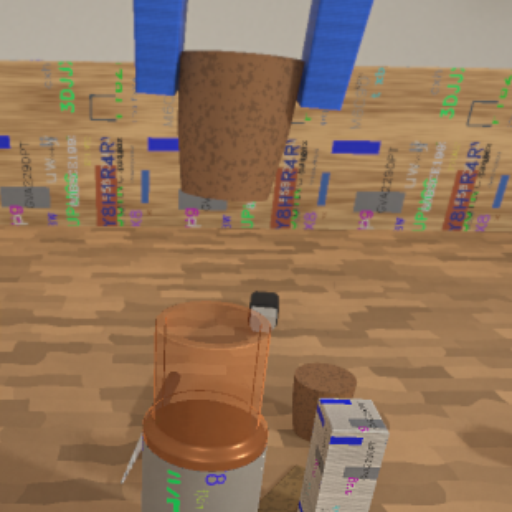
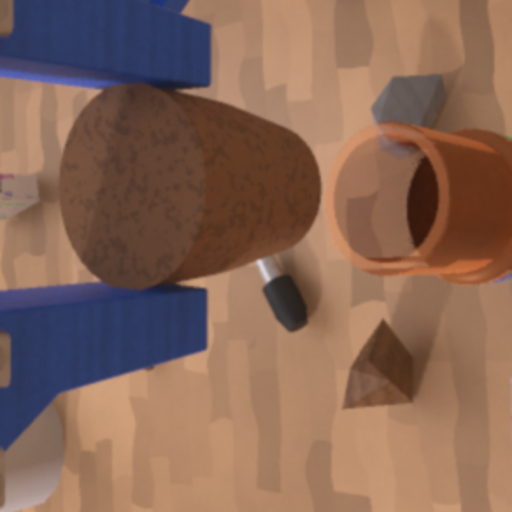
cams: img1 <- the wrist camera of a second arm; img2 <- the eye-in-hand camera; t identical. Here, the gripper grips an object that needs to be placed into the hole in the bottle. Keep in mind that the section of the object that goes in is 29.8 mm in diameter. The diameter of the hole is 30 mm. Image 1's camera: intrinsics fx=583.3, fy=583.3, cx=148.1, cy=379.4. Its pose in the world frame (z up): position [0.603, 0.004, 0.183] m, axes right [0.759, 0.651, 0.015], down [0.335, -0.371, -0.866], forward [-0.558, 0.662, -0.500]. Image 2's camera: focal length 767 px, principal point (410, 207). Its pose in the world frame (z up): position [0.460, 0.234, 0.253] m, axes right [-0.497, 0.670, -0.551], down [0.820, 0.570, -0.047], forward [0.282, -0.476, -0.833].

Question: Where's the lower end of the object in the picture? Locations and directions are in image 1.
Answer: (224, 194)
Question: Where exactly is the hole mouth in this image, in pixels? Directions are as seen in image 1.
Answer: (212, 322)
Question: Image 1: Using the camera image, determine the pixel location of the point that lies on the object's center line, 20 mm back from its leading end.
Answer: (234, 115)
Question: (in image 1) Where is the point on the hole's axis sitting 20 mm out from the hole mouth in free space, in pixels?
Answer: (217, 260)
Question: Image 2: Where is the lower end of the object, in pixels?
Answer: (269, 189)
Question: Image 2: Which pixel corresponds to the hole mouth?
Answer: (384, 198)
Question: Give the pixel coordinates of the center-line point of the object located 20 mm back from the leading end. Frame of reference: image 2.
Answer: (192, 187)
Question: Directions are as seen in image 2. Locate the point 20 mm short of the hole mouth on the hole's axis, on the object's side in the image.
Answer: (329, 192)
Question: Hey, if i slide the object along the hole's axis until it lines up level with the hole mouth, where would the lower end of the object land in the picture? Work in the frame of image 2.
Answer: (386, 200)
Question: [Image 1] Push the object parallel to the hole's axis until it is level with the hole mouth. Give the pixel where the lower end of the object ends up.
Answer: (214, 321)
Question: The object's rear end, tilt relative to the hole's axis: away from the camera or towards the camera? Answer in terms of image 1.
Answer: away
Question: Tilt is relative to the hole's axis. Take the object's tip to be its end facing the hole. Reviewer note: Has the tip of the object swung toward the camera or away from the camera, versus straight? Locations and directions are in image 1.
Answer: The tip has swung 5° toward the camera.
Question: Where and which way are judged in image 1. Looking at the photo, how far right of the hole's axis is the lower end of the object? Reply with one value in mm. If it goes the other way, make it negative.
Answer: 0
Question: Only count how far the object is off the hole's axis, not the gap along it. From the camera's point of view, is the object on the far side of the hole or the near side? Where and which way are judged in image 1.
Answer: The far side
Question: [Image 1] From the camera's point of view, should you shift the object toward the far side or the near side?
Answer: The near side
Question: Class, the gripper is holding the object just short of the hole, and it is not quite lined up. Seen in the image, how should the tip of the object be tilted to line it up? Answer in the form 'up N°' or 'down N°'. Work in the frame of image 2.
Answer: down 3°
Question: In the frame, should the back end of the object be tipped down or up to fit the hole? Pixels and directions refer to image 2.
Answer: up
